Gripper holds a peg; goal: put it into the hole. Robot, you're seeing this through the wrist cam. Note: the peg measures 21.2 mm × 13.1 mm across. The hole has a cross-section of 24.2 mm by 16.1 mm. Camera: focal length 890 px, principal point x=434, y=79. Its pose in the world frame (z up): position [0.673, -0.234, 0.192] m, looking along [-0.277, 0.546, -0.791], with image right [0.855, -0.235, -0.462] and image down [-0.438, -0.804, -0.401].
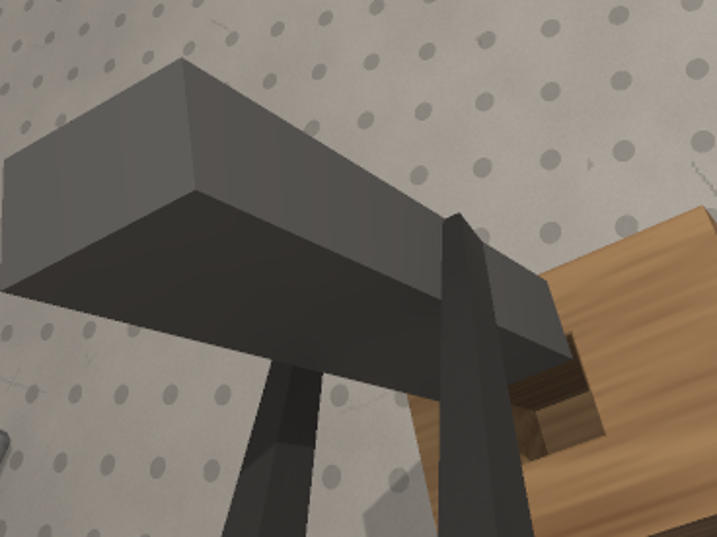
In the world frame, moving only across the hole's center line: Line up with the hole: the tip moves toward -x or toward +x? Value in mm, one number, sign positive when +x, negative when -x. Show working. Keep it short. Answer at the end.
Move toward the bottom of the picture ≈ 8.7 mm, along [-0.59, -0.81, 0.00]
Move away from the viewer ≈ -4.2 mm, along [-0.81, 0.59, 0.00]
x: 8.7 × -0.59 + -4.2 × -0.81 = -1.7 mm
Final answer: -1.7

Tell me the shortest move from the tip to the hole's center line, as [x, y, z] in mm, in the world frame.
[-1.8, -9.5, 0.0]

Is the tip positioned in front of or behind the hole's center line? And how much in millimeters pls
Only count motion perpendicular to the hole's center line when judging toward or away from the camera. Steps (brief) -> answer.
Tip at x=501, y=343, hole at x=518, y=408
Gap along the axis ≈ 4.1 mm
Pushed straight in, it lands at x=511, y=347
Its miss has a component of 23.8 px away from the viewer
Scale that way ≈ 5.69 px/mm
Offset = 23.8 / 5.69 = 4.2 mm
Final answer: 4.2 mm behind

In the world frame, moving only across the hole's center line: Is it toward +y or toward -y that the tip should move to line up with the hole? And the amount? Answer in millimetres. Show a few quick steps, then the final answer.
Move toward the bottom of the picture ≈ 8.7 mm, along [-0.59, -0.81, 0.00]
Move away from the viewer ≈ -4.2 mm, along [-0.81, 0.59, 0.00]
y: 8.7 × -0.81 + -4.2 × 0.59 = -9.5 mm
Final answer: 9.5 mm -y

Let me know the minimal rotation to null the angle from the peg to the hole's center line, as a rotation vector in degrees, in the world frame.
[0, 0, 0]
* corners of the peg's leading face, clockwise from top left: x=435, y=328, x=547, y=281, x=573, y=359, x=455, y=405
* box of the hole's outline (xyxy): [441, 333, 603, 484]
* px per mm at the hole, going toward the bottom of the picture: 6.5
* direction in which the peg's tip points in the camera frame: [0.46, 0.40, 0.79]
